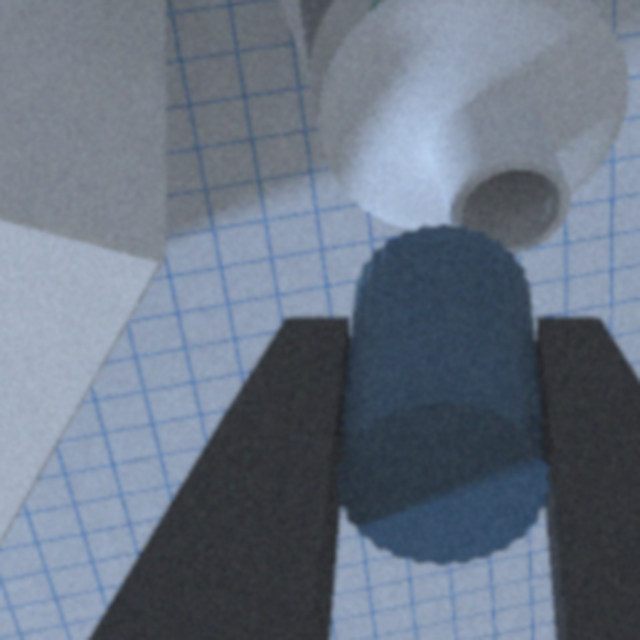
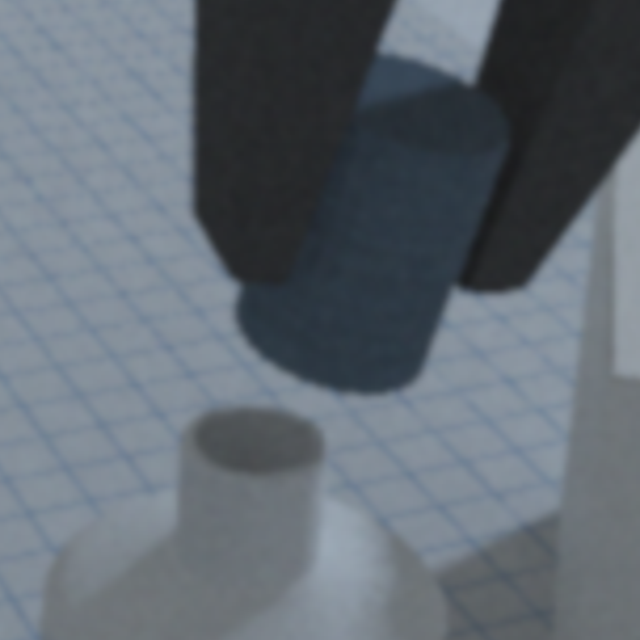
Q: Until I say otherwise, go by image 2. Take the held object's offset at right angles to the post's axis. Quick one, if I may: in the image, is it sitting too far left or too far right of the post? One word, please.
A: right
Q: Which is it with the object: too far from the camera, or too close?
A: Too far from the camera, 8.8 mm.
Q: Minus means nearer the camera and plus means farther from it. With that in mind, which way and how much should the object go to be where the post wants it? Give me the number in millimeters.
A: -8.8 mm
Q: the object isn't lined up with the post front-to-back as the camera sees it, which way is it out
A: back, away from the camera
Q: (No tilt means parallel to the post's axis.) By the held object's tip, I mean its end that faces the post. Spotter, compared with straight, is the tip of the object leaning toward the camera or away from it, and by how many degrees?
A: Away from the camera, 3°
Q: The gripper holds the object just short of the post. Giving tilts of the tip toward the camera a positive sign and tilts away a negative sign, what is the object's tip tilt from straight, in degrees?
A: -3°
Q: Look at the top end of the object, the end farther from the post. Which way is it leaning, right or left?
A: Right
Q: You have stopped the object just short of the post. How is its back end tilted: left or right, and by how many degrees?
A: Right, 13°
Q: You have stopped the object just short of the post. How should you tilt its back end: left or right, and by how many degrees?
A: Left, 13°
